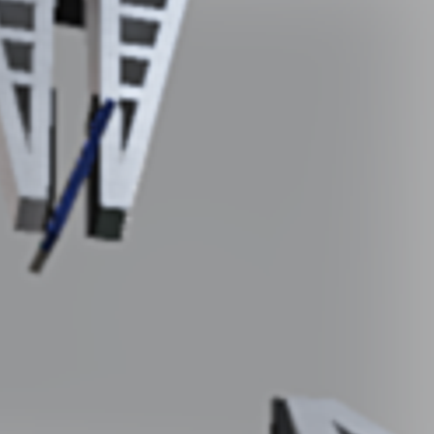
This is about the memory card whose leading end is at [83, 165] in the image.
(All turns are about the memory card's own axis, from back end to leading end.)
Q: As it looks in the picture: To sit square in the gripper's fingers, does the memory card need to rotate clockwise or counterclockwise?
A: counterclockwise
